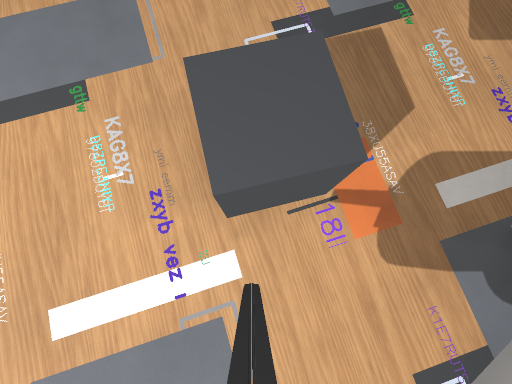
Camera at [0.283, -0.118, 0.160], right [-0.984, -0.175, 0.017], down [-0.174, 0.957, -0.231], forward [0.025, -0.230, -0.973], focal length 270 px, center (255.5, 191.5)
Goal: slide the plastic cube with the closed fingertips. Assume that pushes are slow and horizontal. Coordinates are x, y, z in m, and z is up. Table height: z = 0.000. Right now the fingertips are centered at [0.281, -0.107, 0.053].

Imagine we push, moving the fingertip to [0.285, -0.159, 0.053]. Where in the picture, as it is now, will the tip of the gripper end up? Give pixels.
[265, 158]

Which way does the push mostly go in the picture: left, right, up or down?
up

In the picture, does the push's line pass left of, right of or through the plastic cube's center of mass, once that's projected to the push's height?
Through it

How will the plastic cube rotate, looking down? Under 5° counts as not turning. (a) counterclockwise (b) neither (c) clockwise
b
